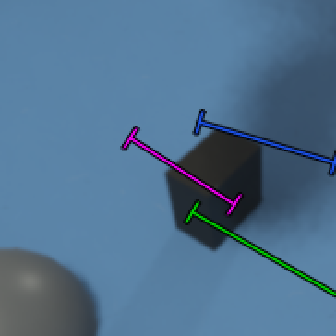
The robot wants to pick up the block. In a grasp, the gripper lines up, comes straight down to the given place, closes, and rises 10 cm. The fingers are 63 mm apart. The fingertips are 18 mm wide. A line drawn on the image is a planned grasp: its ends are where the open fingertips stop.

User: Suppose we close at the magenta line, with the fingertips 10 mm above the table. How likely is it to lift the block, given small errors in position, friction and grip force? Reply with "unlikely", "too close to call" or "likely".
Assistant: unlikely
